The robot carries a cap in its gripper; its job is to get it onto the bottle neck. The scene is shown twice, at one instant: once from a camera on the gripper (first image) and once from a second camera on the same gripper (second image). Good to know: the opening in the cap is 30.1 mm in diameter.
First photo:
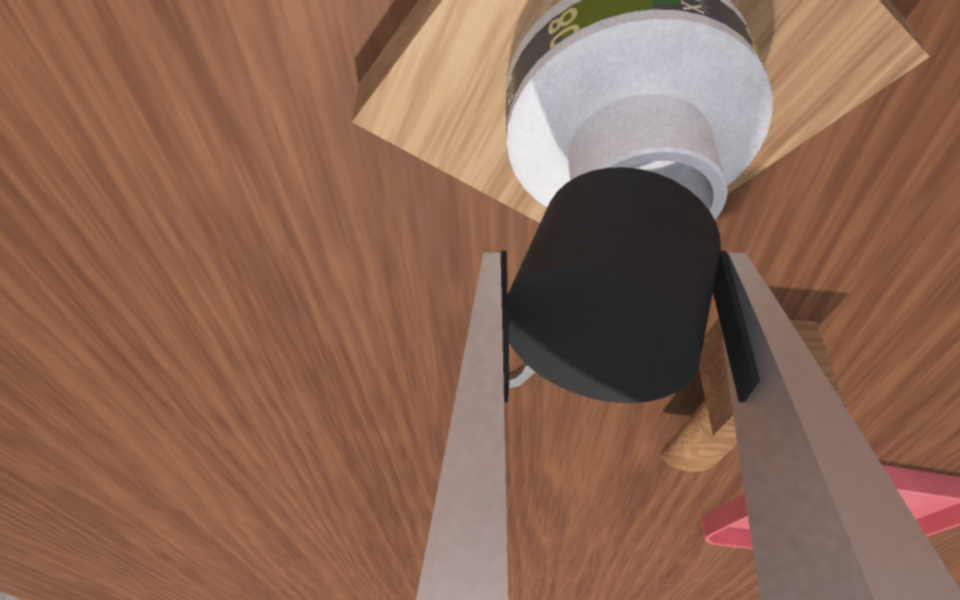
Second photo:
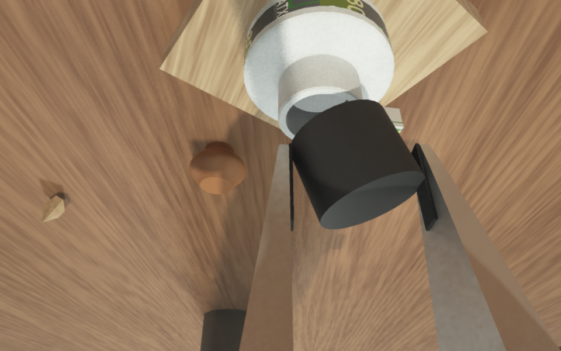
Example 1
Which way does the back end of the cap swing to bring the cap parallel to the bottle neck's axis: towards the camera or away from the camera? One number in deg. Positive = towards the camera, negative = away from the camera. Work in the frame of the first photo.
-11
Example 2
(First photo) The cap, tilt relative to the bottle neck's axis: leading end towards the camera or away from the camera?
away
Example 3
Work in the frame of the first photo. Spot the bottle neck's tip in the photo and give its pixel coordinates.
(649, 207)
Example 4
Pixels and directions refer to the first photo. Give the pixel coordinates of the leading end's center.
(628, 239)
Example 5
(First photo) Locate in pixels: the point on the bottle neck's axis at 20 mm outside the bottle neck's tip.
(665, 289)
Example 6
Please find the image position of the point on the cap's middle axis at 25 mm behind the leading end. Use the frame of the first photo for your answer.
(597, 336)
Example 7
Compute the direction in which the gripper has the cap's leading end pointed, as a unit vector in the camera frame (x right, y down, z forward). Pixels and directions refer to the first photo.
[0.34, -0.71, 0.62]
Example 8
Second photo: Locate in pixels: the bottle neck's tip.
(321, 119)
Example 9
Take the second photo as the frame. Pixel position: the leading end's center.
(337, 134)
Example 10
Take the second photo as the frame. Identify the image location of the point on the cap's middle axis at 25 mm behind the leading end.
(370, 199)
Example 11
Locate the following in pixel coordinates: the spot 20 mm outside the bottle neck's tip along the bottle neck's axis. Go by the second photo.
(324, 167)
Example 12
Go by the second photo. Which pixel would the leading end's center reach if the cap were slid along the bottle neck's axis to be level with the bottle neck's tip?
(335, 117)
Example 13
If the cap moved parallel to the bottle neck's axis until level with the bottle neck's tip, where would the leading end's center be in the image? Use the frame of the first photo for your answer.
(624, 211)
